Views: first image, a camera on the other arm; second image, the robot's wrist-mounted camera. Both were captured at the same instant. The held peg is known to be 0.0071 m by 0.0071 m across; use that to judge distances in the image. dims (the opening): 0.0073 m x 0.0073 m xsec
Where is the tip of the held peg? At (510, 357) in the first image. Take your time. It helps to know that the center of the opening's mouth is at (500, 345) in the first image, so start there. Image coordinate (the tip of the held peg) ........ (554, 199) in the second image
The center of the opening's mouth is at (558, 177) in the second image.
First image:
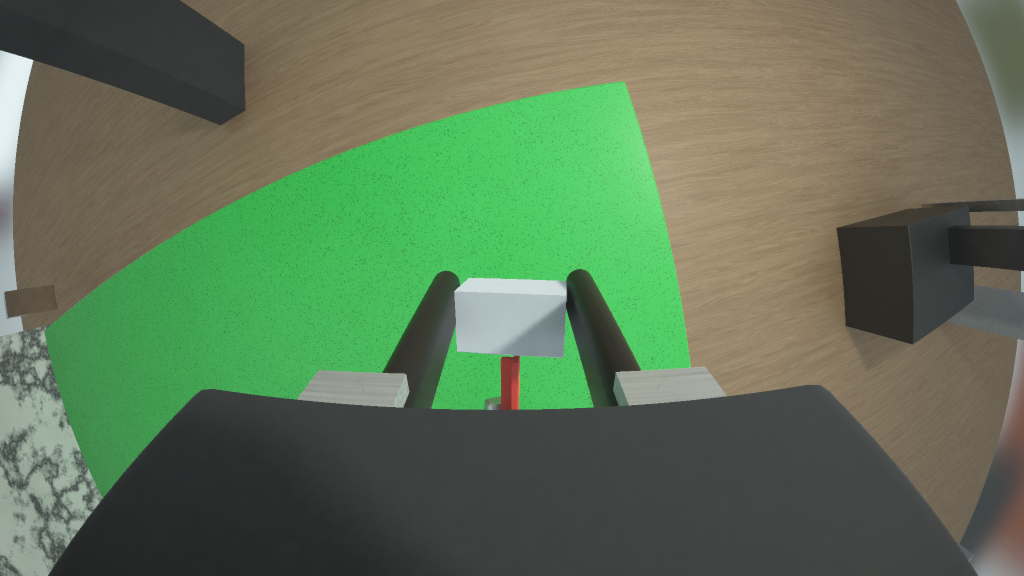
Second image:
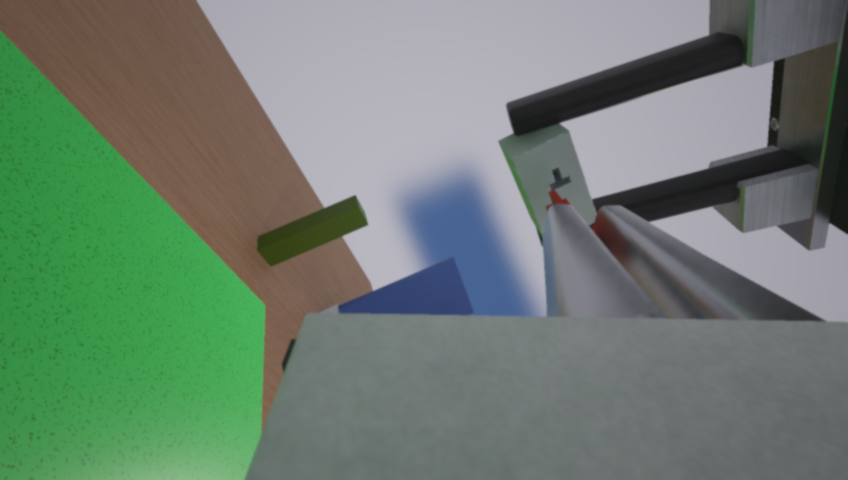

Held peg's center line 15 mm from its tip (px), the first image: (509, 390)
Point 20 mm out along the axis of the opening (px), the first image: (500, 392)
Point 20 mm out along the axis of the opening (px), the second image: (579, 201)
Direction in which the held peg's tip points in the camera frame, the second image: [-0.01, -0.49, 0.87]
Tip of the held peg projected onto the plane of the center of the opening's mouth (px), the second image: (548, 191)
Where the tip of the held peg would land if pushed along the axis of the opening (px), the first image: (510, 341)

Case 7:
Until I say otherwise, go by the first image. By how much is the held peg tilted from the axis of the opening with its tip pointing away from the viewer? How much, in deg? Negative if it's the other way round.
-1.4

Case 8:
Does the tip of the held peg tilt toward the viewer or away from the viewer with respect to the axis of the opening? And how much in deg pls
1.4° toward

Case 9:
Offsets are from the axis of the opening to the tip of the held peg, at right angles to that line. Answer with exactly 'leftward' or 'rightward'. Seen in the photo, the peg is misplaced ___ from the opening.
rightward

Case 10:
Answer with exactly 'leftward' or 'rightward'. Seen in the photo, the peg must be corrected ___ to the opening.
leftward

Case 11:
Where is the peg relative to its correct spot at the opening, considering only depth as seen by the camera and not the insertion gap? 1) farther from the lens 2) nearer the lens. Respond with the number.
1

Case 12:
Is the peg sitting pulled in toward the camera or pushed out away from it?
Pushed out away from the camera, 4.2 mm.
